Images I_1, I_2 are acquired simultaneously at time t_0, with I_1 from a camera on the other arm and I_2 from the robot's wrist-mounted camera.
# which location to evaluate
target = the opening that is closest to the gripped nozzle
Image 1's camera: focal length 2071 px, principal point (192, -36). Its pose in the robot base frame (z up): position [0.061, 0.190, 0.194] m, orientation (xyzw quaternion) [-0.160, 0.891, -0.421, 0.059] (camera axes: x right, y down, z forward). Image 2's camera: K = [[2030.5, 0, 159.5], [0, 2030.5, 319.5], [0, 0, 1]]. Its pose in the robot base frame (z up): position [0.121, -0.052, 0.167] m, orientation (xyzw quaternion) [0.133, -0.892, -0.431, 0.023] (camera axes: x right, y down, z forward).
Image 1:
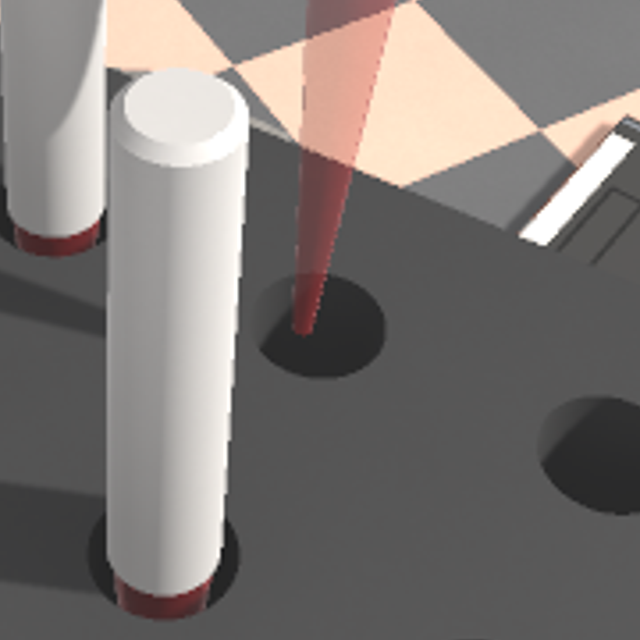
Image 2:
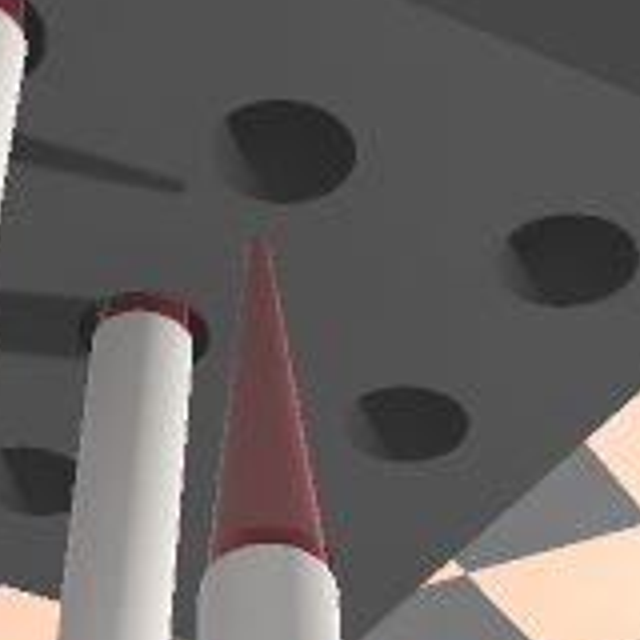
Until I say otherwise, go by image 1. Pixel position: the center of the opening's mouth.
(317, 324)

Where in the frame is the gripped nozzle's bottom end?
(302, 329)

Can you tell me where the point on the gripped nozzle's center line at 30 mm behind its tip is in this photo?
(346, 26)

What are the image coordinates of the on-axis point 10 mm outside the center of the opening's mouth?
(325, 250)

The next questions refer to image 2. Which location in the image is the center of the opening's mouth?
(281, 153)

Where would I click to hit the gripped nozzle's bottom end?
(257, 243)

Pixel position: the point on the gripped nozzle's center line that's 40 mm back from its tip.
(267, 573)

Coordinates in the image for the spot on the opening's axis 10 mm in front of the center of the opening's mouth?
(277, 242)

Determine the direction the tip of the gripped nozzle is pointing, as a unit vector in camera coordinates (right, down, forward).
[0.02, -0.60, 0.80]

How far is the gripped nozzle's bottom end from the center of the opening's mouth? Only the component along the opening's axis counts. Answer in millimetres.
5.5 mm

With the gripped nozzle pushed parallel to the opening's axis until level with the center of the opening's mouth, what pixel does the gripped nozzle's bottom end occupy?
(260, 195)

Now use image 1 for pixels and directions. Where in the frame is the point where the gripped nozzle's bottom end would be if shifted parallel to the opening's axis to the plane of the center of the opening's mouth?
(298, 369)

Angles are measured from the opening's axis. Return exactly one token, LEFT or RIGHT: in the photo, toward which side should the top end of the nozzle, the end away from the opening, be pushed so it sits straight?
LEFT

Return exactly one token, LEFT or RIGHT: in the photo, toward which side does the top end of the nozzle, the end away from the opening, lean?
RIGHT

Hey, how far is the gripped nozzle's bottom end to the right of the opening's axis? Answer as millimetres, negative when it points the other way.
-1.4

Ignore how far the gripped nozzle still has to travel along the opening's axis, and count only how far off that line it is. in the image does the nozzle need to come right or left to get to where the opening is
right

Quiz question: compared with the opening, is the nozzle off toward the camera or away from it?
Toward it

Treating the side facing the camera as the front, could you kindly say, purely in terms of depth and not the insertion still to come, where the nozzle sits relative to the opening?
In front of it

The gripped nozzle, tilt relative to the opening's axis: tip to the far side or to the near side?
Near side

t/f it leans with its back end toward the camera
false
